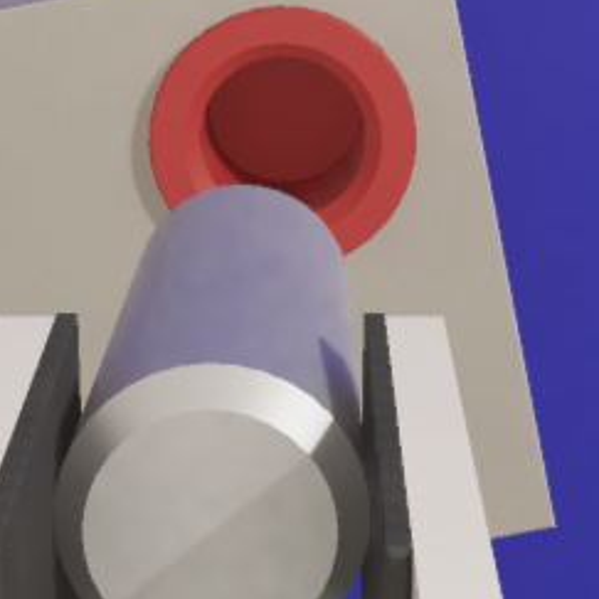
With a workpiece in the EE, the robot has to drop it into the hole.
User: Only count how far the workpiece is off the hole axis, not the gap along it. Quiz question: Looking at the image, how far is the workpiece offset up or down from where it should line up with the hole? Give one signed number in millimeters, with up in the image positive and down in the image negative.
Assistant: +0.7 mm

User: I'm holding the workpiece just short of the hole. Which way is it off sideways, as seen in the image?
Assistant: Left.

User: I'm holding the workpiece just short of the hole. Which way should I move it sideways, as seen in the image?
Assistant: Right.

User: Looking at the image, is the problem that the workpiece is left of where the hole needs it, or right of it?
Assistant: It's left of it.
